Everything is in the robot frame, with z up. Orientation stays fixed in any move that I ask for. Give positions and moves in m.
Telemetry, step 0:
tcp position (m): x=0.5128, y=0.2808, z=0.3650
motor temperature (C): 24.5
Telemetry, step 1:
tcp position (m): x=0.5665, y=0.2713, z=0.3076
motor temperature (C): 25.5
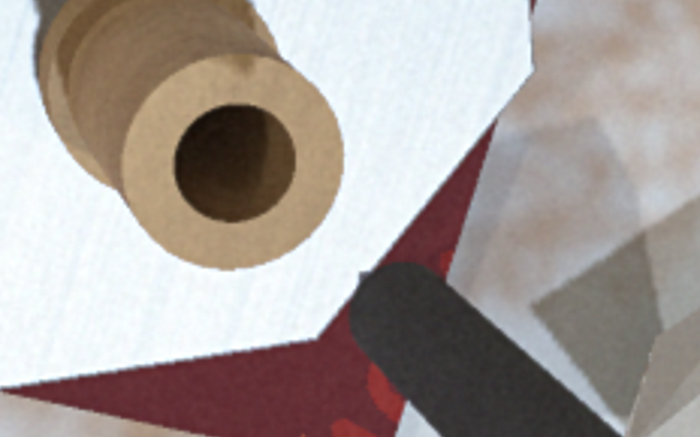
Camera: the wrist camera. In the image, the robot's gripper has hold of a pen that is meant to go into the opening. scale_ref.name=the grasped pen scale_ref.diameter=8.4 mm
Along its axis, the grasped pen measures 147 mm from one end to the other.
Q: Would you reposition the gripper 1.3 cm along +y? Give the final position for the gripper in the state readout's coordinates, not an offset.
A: x=0.5665, y=0.2843, z=0.3076

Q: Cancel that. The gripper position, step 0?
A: x=0.5128, y=0.2808, z=0.3650
